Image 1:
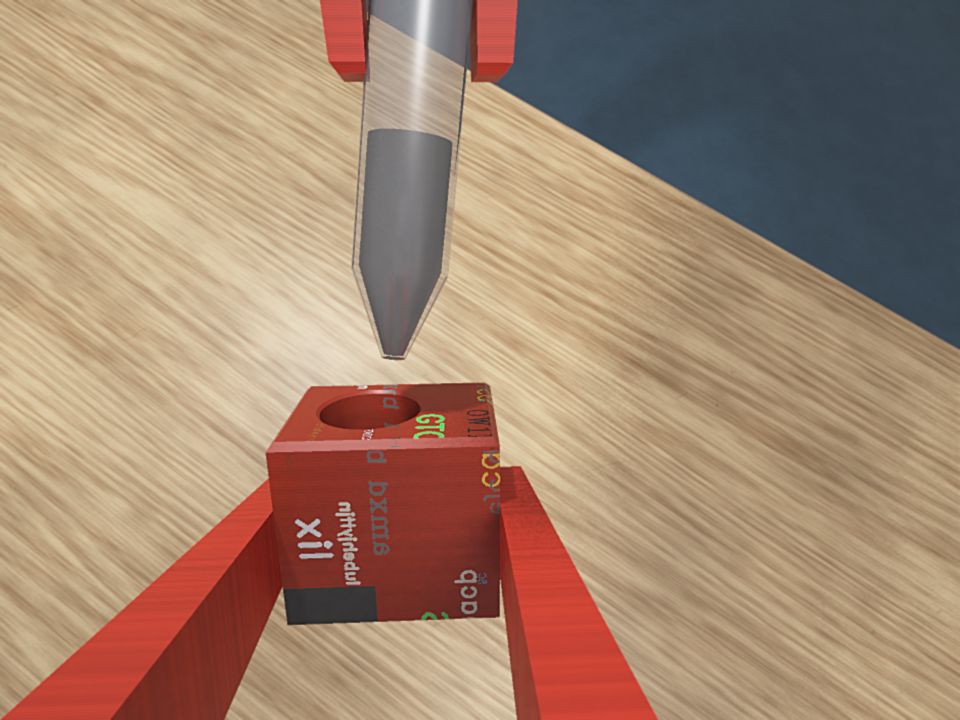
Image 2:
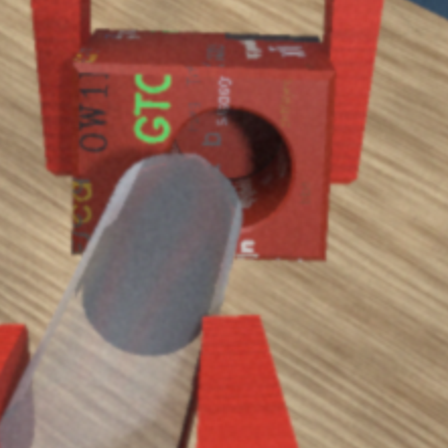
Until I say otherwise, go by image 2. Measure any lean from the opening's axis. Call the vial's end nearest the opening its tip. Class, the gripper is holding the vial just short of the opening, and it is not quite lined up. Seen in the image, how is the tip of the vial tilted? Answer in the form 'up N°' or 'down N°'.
up 8°
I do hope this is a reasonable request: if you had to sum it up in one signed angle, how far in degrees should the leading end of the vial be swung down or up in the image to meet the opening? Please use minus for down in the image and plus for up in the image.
-8°
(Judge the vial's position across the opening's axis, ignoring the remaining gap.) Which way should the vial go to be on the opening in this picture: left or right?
right
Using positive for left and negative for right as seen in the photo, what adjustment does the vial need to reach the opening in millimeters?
-6 mm
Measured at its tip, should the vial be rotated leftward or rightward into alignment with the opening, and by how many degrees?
Leftward, 7°
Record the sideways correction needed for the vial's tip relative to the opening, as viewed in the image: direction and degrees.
Left, 7°
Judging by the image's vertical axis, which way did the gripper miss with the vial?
Up
